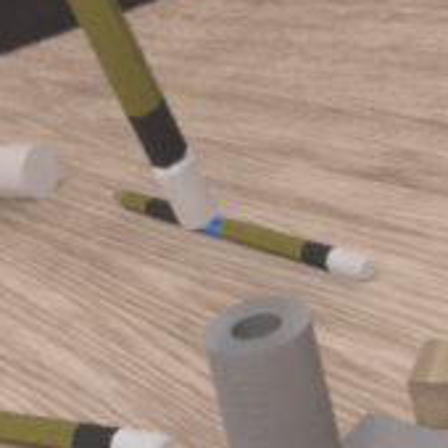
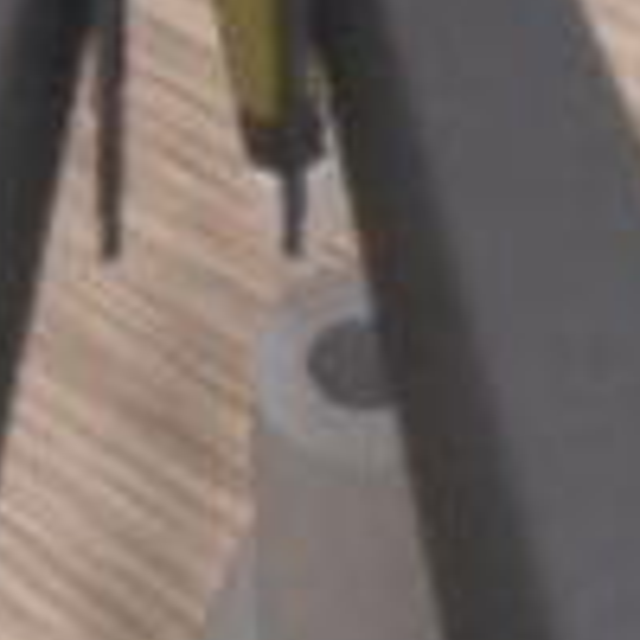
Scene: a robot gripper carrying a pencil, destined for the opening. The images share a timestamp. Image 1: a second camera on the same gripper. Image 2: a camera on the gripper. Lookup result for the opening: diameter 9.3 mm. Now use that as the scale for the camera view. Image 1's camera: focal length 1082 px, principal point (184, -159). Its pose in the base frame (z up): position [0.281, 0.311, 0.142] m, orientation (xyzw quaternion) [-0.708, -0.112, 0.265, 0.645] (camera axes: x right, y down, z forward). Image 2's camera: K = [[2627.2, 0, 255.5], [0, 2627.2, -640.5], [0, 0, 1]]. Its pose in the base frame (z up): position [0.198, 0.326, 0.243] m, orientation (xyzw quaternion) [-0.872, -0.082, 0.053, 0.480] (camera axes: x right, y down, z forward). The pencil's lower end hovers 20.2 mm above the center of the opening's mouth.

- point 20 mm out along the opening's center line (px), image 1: (230, 215)
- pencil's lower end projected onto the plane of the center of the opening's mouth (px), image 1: (227, 328)
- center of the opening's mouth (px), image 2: (362, 359)
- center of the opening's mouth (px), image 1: (256, 324)
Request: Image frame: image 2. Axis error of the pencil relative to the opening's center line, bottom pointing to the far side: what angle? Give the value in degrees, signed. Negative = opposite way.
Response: 18
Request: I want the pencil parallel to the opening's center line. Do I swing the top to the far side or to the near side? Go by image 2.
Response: far side
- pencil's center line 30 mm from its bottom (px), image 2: (268, 47)
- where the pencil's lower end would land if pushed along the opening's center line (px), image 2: (300, 368)
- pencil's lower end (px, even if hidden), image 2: (299, 208)
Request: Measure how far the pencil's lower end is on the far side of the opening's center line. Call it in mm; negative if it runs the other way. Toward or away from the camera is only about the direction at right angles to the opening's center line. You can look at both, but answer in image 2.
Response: -1.0
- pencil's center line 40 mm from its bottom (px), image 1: (109, 33)
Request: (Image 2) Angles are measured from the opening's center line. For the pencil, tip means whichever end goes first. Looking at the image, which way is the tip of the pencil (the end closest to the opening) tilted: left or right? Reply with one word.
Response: right
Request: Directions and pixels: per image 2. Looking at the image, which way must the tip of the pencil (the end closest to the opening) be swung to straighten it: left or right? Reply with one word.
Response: left
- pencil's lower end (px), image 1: (201, 218)
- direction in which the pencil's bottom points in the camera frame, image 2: [0.09, 0.64, 0.77]
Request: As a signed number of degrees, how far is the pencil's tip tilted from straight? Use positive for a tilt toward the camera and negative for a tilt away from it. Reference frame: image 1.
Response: -15°
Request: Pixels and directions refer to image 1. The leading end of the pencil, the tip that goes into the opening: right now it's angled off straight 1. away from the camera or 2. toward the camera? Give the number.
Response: 1
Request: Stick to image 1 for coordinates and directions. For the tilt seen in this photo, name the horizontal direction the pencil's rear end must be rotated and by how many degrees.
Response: Right, 11°
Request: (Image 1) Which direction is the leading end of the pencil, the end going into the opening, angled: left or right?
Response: right
